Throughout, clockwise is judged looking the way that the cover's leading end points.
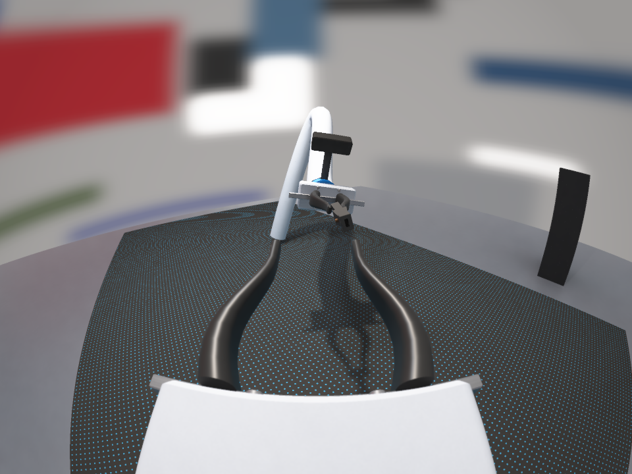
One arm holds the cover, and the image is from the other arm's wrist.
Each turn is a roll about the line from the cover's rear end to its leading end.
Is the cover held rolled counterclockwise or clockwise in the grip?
clockwise
